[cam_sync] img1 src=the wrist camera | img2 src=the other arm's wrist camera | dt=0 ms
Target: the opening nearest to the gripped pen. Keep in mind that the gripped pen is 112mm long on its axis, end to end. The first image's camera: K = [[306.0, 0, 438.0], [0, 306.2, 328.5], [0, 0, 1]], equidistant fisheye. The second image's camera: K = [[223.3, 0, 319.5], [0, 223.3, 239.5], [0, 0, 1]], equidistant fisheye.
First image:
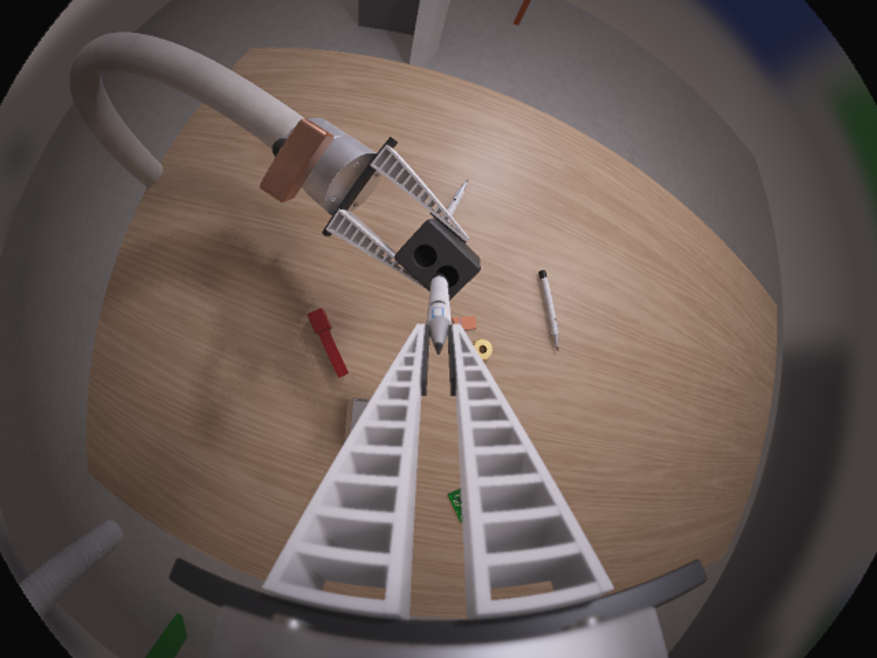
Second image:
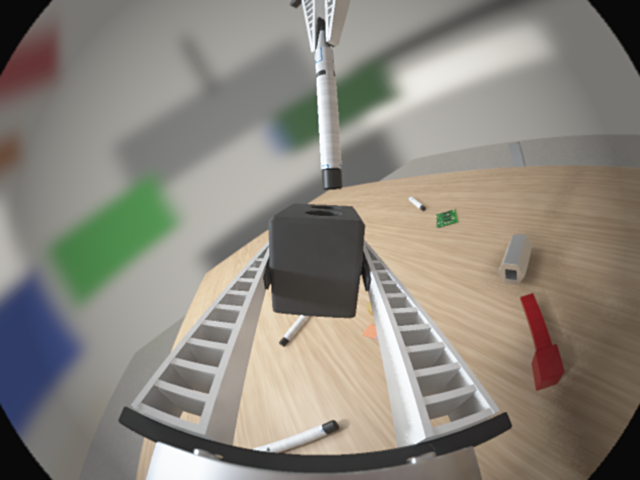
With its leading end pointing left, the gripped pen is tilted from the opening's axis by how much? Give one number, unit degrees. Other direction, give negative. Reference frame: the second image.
-5

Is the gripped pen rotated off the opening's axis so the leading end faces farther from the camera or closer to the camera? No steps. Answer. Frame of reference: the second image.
closer

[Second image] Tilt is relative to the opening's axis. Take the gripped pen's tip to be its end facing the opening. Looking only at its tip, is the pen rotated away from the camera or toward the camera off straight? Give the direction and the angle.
Toward the camera, 5°

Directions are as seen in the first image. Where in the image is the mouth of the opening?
[446, 276]

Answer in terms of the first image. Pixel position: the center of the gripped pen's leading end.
[439, 280]

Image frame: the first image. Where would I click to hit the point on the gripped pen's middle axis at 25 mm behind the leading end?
[438, 289]

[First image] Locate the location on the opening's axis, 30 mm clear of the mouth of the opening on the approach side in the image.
[442, 287]

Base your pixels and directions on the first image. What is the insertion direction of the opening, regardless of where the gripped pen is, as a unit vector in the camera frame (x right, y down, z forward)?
[0.12, -0.37, 0.92]

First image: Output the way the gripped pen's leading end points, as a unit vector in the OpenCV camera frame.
[0.00, -0.37, 0.93]

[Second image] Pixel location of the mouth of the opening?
[325, 207]

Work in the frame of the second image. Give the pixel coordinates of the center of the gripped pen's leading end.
[332, 189]

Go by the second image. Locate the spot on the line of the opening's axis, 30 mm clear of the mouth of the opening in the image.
[327, 152]

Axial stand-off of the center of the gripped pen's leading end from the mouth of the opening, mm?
10.0 mm

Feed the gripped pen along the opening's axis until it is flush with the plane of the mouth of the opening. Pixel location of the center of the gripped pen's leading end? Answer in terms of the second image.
[331, 208]

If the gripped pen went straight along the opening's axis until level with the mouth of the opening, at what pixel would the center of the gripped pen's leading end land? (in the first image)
[440, 277]
